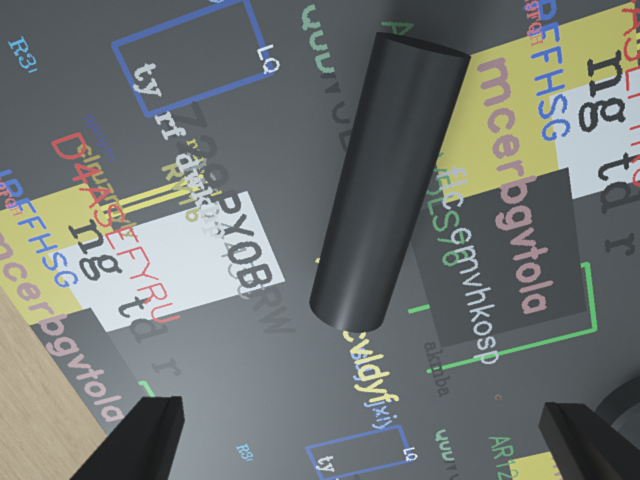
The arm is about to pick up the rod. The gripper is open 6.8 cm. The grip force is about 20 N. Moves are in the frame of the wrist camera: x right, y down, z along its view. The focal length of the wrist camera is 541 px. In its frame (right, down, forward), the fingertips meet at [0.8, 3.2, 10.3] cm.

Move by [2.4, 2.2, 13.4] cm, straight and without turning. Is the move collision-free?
Yes.

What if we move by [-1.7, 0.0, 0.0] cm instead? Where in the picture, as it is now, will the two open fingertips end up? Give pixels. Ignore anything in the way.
[96, 407] and [453, 412]

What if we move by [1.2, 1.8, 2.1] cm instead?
[257, 457] and [554, 461]

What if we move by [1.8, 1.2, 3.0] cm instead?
[287, 416] and [561, 420]

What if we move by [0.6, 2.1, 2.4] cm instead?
[235, 464] and [523, 468]

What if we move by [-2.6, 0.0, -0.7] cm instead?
[25, 420] and [410, 426]

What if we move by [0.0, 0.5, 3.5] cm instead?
[219, 385] and [484, 389]
